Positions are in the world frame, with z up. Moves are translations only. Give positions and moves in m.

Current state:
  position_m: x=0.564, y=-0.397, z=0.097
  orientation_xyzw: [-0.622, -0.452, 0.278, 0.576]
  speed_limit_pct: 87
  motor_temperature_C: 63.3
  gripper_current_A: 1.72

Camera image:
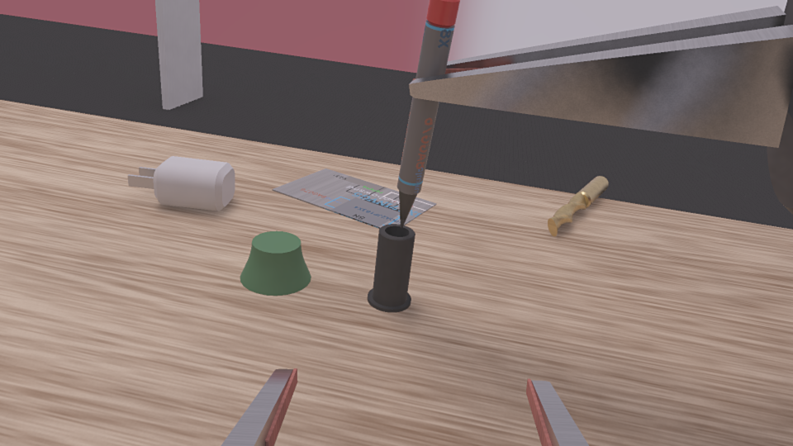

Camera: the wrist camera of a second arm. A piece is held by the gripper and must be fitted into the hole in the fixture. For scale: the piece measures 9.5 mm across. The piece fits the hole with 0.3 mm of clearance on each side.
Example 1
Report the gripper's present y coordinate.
-0.397
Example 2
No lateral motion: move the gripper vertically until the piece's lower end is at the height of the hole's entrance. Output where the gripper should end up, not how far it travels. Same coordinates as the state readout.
x=0.564, y=-0.397, z=0.095
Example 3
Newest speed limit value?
87%
